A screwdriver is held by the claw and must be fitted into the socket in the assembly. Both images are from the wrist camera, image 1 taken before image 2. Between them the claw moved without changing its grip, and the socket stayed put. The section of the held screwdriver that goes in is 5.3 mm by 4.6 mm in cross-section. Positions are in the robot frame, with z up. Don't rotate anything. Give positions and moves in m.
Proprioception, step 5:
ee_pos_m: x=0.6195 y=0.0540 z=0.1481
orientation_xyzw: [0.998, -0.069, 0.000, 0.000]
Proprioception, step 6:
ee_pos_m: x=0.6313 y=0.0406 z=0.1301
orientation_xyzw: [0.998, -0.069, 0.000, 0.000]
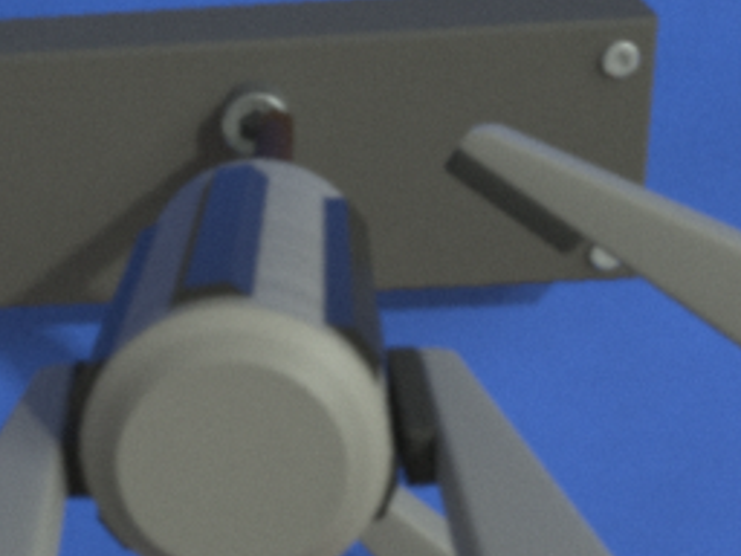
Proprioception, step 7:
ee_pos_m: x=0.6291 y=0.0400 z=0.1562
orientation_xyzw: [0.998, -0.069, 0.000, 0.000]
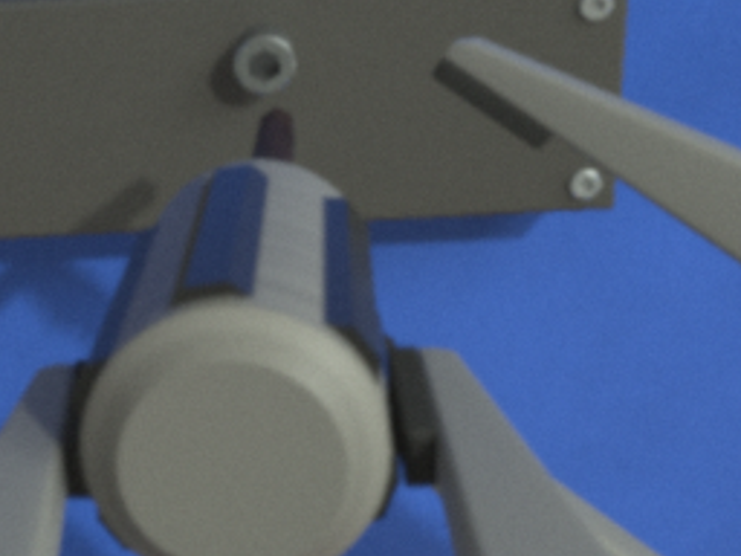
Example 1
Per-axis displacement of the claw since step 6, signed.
x=-0.0022 y=-0.0006 z=0.0261
